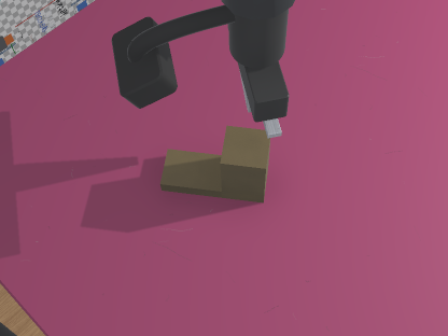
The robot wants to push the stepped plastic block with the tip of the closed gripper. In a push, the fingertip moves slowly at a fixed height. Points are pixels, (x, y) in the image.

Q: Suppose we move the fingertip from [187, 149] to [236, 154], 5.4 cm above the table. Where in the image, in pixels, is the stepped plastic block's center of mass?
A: [233, 167]

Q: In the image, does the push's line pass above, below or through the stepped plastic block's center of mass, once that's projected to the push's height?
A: Through it

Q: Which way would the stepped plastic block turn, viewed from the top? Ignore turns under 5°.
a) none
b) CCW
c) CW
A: a
